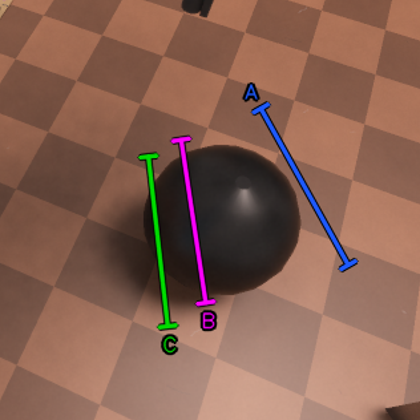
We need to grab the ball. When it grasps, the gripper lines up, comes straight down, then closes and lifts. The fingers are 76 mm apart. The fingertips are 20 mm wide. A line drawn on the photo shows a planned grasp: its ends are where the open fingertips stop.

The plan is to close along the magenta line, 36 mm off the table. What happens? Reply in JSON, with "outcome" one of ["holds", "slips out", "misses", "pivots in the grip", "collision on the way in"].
{"outcome": "holds"}
